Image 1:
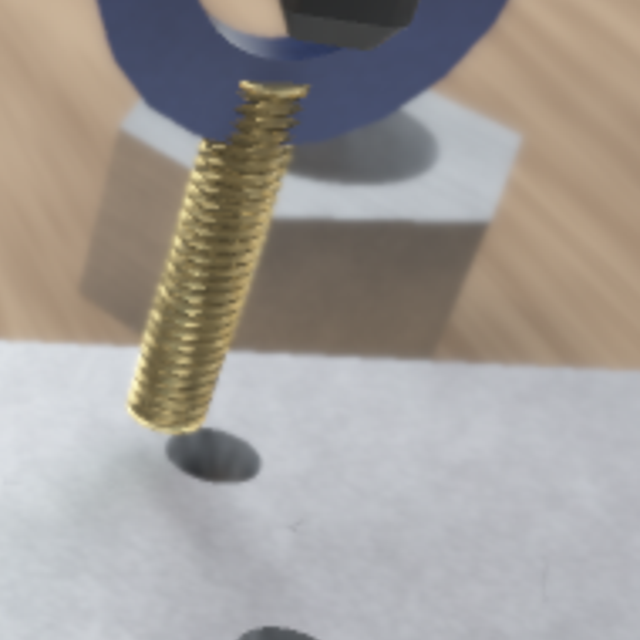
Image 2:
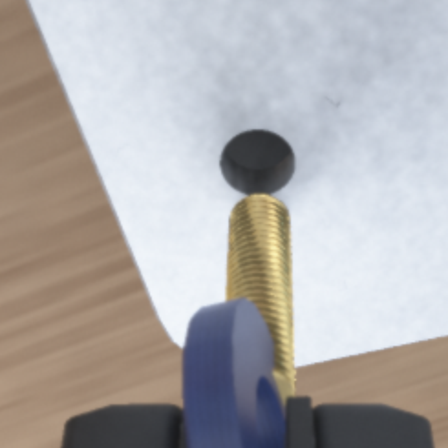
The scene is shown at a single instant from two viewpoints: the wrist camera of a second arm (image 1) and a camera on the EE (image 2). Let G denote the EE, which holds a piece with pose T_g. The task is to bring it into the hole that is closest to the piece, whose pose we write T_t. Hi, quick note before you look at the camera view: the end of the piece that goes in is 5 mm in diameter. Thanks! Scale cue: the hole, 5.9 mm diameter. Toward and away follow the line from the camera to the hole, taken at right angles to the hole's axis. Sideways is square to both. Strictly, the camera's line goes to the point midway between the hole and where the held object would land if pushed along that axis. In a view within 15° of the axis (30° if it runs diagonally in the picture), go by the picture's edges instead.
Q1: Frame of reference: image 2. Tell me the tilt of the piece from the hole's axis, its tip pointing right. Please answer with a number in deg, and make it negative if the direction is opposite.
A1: 0.0
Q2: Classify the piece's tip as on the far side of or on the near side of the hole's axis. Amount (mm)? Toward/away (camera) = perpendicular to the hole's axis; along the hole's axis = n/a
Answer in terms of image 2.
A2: 4 mm to the far side
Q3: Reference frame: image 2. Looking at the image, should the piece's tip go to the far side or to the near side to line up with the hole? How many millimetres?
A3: 4 mm to the near side
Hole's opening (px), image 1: (213, 455)
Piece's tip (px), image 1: (164, 412)
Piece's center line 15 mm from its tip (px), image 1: (233, 185)
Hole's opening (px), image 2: (257, 163)
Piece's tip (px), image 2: (259, 219)
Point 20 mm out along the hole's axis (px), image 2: (255, 318)
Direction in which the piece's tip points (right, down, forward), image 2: [0.02, -0.68, 0.74]
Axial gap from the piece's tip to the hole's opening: 2 mm
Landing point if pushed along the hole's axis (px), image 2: (259, 203)
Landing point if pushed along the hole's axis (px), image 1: (154, 445)
